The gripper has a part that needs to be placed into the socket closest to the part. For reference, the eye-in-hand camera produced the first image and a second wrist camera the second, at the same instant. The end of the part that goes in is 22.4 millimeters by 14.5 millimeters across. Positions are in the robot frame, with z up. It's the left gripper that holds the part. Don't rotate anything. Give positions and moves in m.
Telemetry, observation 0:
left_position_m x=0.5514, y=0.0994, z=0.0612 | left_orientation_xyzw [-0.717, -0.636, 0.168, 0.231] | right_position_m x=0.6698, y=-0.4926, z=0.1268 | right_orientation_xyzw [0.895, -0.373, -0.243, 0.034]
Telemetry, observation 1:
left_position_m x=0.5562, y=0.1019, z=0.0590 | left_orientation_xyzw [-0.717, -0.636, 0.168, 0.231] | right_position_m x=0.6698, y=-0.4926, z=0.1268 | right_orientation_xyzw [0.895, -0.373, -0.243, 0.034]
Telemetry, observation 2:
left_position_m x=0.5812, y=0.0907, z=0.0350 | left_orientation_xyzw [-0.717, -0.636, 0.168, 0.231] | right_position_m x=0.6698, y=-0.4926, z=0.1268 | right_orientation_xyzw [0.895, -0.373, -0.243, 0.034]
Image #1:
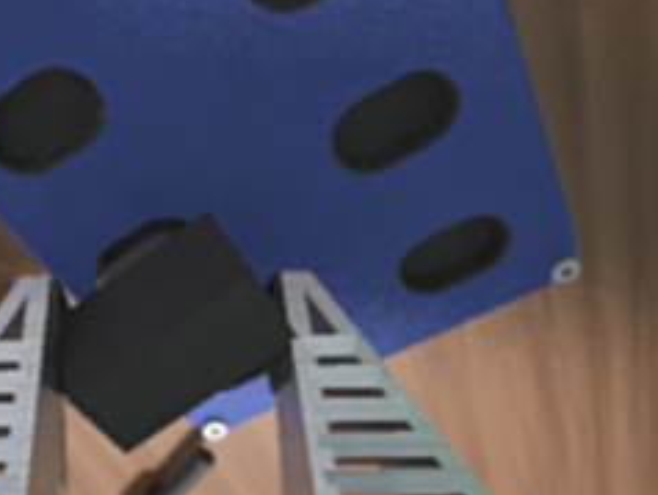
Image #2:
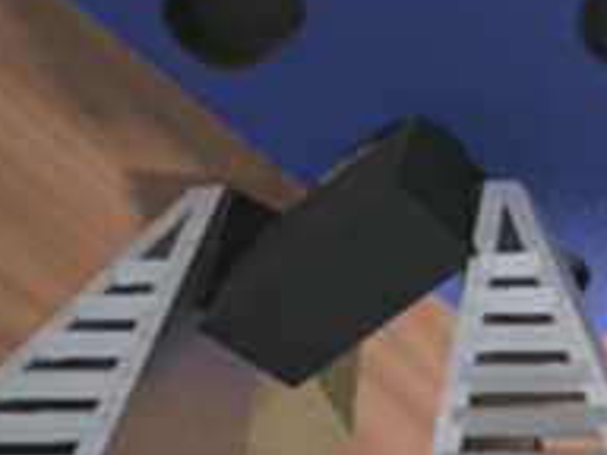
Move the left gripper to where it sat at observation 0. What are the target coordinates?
x=0.5514, y=0.0994, z=0.0612
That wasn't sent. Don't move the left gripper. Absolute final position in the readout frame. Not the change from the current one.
x=0.5812, y=0.0907, z=0.0350
